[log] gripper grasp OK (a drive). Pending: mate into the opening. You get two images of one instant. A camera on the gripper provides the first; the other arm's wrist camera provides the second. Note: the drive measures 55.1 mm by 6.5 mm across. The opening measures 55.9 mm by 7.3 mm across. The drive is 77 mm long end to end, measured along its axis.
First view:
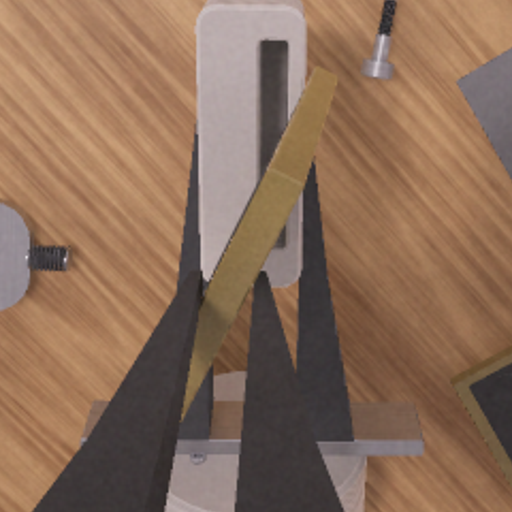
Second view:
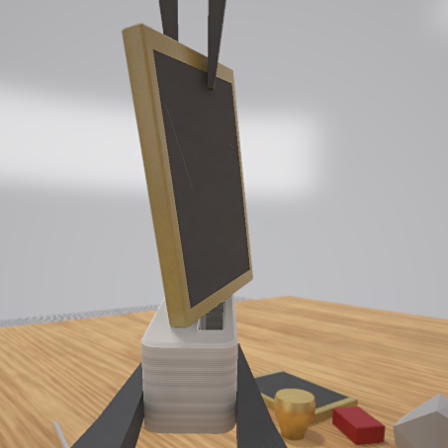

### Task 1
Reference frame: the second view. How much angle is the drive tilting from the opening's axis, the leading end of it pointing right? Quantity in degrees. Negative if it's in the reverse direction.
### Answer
8
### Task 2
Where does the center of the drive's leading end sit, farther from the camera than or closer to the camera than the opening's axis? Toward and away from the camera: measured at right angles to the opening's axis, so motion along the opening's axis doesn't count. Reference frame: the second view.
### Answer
closer
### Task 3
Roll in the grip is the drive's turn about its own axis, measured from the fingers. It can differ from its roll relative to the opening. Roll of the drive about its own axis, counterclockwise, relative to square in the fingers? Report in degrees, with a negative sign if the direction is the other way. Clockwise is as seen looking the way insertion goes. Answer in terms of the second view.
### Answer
-25
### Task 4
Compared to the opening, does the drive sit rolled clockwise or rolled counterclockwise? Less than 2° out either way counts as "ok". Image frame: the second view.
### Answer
clockwise
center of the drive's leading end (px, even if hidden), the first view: (280,165)
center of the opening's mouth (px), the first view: (273,149)
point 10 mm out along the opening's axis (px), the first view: (272,162)
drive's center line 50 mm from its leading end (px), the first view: (245,245)
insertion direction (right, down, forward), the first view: [-0.02, -0.33, 0.94]
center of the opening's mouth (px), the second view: (213,302)
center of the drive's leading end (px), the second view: (218,299)
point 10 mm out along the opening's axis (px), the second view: (213,275)
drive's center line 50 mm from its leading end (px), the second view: (199,150)
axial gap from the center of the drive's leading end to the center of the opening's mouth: 2 mm
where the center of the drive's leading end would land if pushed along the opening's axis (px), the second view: (218,305)
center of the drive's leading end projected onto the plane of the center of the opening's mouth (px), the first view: (280,163)
